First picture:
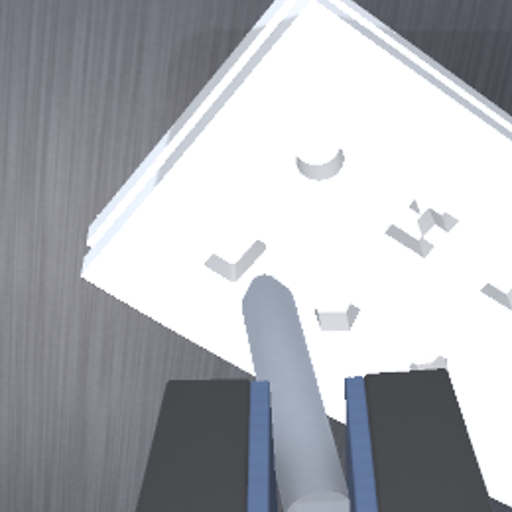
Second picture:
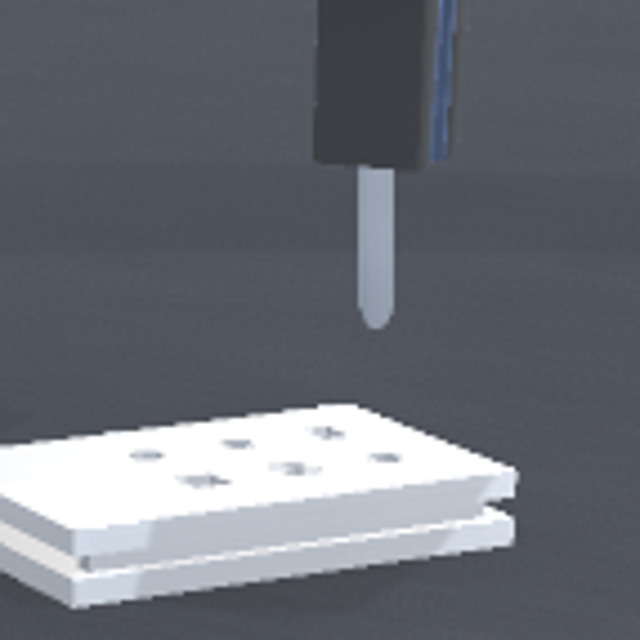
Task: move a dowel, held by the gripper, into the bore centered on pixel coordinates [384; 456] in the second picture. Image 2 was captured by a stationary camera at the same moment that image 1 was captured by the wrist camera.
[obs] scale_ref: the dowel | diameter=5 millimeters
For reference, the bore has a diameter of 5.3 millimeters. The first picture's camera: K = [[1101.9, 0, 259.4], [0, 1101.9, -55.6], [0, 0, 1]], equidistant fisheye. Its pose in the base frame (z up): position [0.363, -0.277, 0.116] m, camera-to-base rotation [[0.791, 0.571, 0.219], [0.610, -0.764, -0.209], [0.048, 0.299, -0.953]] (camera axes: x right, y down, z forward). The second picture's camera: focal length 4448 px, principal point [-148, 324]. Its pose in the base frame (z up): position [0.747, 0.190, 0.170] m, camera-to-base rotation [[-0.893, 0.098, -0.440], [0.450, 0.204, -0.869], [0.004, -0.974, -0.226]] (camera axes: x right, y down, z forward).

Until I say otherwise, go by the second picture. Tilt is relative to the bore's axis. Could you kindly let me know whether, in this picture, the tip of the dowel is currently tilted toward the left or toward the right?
The tip is tilted toward the right.

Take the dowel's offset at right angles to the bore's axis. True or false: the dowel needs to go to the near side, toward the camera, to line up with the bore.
True

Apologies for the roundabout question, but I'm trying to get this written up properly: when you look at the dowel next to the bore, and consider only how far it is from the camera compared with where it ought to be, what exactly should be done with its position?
Move it closer to the camera

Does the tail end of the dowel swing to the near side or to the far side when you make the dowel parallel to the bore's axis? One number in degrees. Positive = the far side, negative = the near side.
+4

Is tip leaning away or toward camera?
away
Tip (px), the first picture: [263, 285]
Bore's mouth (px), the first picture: [320, 160]
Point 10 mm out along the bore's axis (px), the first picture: [330, 208]
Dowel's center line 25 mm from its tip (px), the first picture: [307, 465]
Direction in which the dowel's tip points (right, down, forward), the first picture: [-0.13, -0.31, 0.94]
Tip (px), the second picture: [376, 325]
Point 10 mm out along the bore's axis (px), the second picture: [386, 388]
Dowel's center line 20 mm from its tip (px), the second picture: [375, 189]
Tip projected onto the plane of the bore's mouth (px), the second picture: [372, 442]
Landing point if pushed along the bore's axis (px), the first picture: [255, 195]
